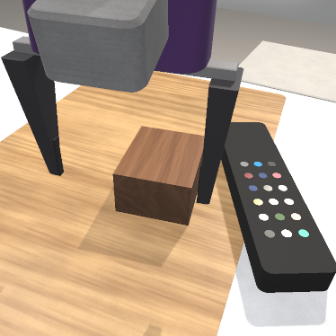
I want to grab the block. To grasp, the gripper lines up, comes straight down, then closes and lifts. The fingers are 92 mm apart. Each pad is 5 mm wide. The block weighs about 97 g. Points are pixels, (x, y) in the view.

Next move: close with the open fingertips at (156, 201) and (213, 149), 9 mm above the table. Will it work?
No.
